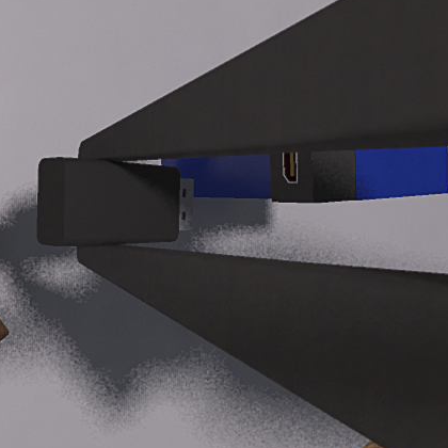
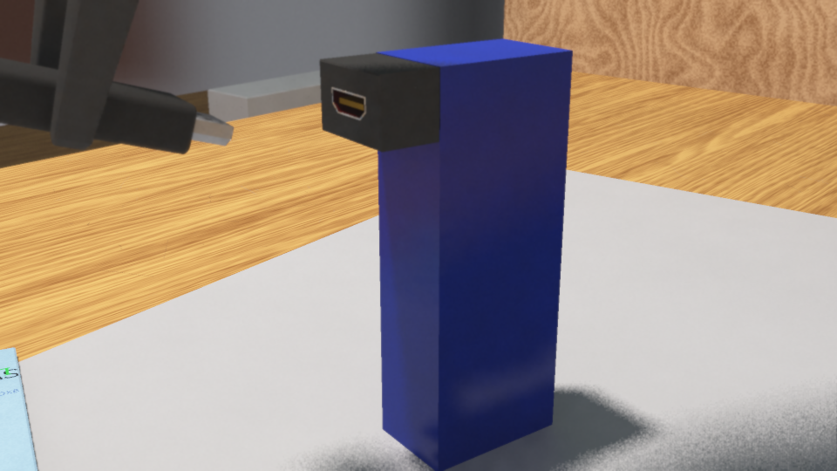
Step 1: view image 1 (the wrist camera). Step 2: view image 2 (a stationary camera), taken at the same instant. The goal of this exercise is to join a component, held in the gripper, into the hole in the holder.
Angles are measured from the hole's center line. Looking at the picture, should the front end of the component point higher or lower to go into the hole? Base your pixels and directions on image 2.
higher
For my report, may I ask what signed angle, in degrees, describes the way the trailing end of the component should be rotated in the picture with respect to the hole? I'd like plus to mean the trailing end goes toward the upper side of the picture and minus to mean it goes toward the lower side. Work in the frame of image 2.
-18.0°
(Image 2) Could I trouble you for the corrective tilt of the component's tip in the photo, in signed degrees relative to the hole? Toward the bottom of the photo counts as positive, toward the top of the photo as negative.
-18.0°
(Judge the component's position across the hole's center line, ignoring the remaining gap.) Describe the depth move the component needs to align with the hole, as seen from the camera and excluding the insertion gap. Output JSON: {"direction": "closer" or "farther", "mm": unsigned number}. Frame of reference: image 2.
{"direction": "farther", "mm": 12}
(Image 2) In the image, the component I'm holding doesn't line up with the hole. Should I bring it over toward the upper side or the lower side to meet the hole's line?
upper
